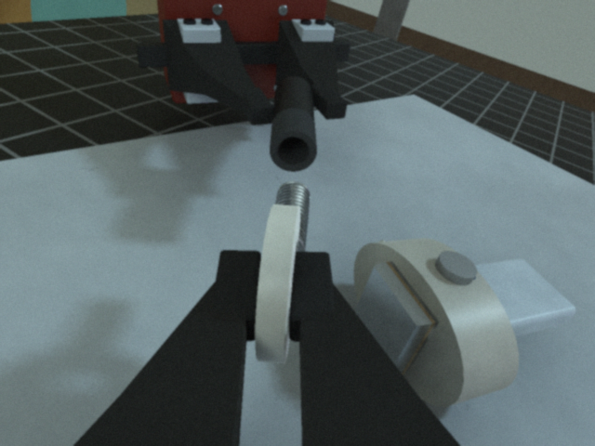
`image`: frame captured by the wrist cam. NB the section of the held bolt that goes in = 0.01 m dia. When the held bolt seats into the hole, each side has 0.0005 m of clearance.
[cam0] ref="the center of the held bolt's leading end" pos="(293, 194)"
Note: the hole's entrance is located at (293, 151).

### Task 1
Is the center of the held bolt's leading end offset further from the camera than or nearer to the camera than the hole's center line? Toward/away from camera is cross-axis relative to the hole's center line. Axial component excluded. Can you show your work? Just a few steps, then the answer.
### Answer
Leading end at (293, 194), hole at (293, 151)
Gap along the axis ≈ 30.0 mm
Pushed straight in, it lands at (294, 145)
Its miss has a component of 6.6 px nearer to the camera
Scale that way ≈ 2.56 px/mm
Offset = 6.6 / 2.56 = 2.6 mm
=> Nearer
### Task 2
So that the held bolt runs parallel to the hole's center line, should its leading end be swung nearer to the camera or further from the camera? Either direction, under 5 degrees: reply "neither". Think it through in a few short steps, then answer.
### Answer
If it were straight, the held bolt would be seen about 35° from end-on
It's seen about 34° from end-on
Its back end leans 35 - 34 = 1° nearer to the camera, so its leading end points further from the camera
=> neither
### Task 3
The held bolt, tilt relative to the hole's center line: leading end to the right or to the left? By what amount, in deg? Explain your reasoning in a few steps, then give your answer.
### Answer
Leading end at (293, 194)
50 mm back along its center line: (272, 333)
If it were straight, that would be at (293, 336)
The difference has a component of 21.3 px to the left
At about 4.98 px/mm, that's 21.3 / 4.98 = 4.3 mm
Its back end leans asin(4.3 / 50) = 5° that way, so its leading end points to the right
=> Right, 5 degrees
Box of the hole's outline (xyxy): [277, 137, 308, 165]
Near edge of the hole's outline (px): (293, 137)
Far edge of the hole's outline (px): (293, 165)
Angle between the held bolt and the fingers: 6 degrees
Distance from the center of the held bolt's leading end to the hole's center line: 2.6 mm
